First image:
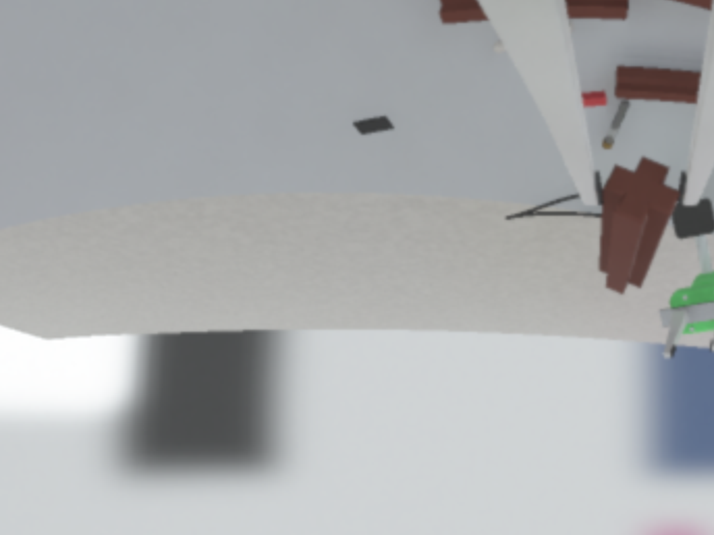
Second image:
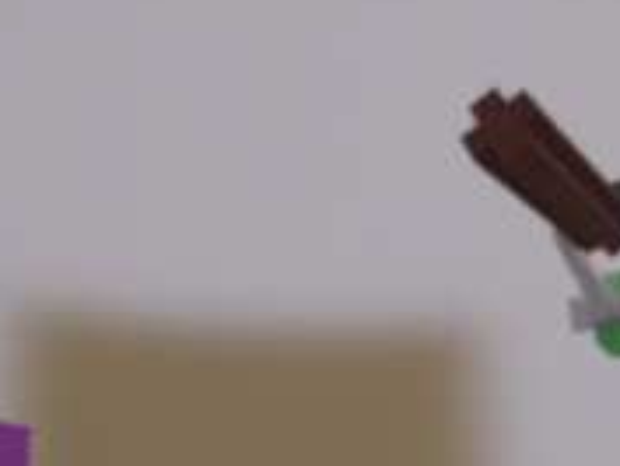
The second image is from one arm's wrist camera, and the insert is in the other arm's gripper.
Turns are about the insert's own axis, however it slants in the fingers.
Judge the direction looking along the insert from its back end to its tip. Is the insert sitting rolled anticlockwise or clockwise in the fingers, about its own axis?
clockwise
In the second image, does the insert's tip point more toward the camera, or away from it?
toward
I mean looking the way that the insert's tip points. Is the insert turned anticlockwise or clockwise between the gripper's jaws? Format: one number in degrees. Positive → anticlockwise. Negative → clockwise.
-24
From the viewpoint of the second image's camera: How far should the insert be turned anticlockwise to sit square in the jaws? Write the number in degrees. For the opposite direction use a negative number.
-24
